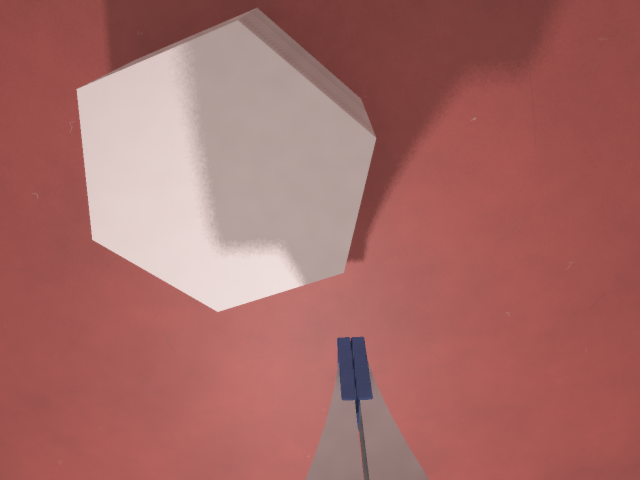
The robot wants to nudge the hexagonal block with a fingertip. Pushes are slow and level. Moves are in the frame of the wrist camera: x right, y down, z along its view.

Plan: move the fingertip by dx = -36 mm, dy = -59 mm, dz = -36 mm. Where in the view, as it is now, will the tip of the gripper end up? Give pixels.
(237, 184)

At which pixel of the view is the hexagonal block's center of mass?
(236, 163)

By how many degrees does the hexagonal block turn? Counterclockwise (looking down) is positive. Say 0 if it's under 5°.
0

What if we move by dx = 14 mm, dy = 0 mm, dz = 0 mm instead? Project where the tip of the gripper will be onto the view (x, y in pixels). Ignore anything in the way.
(387, 352)
